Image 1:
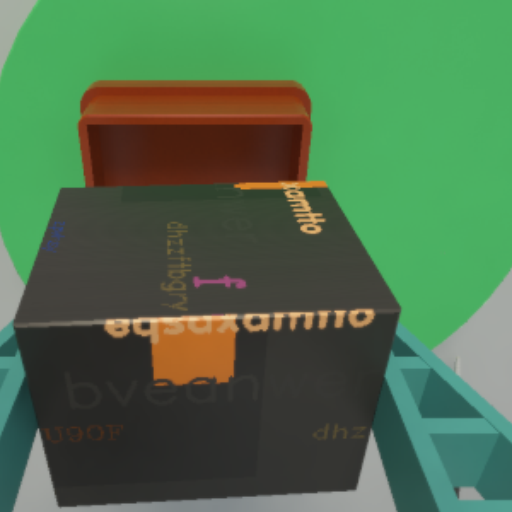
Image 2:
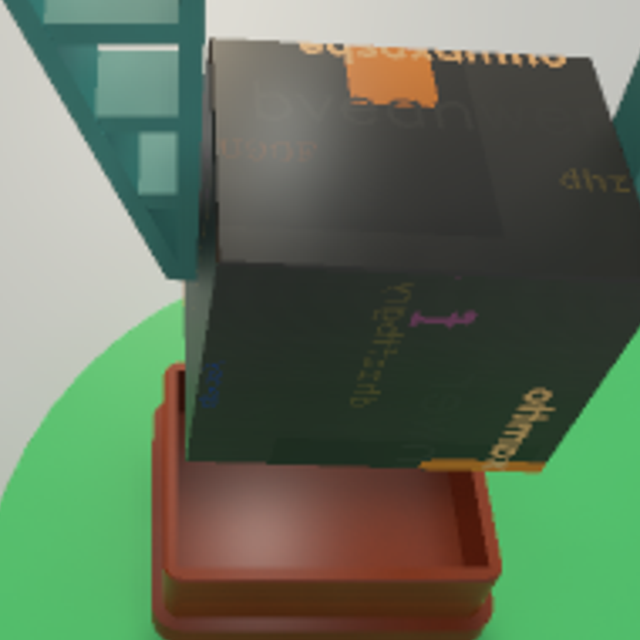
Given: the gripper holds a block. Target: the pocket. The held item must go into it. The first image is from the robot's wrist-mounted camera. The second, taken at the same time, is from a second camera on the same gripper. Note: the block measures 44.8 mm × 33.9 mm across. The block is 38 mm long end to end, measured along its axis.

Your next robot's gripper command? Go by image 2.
Tilt the block's rear end 4 degrees left, pivoting on its leading end. Then guide it straight in.
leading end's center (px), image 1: (195, 268)
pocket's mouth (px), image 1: (195, 200)
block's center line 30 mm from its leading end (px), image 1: (205, 377)
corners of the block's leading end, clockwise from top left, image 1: (60, 187), (323, 180), (303, 334), (85, 343)
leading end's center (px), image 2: (350, 357)
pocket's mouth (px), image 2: (323, 463)
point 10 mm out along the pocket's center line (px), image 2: (331, 430)
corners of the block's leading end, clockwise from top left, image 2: (183, 254), (492, 267), (539, 474), (185, 462)
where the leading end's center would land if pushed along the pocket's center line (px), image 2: (325, 464)
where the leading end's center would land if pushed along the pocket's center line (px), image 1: (196, 201)
